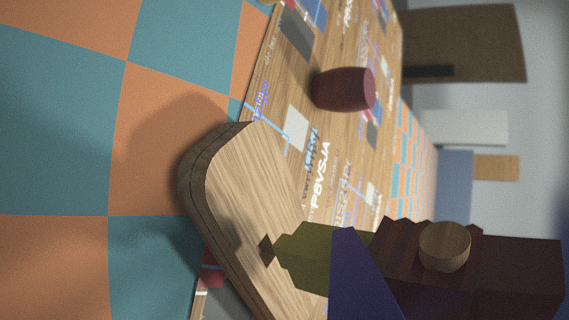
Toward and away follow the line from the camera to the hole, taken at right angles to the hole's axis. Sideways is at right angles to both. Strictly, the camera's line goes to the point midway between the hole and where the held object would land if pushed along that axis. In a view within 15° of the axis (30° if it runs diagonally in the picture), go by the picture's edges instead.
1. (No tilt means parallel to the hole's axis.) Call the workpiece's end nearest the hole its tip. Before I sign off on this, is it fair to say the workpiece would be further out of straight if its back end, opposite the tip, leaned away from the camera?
No

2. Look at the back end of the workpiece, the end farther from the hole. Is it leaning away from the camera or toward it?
Toward it

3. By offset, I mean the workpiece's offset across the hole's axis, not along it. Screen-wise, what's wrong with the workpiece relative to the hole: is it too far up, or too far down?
It's too far up on the screen.

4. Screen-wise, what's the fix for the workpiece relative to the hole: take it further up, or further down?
Take it further down on the screen.

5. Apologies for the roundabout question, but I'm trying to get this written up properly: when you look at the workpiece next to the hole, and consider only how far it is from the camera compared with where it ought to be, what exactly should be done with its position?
Move it farther from the camera

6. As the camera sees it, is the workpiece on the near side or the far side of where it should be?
the near side

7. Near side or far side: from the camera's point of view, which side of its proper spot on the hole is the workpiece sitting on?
Near side
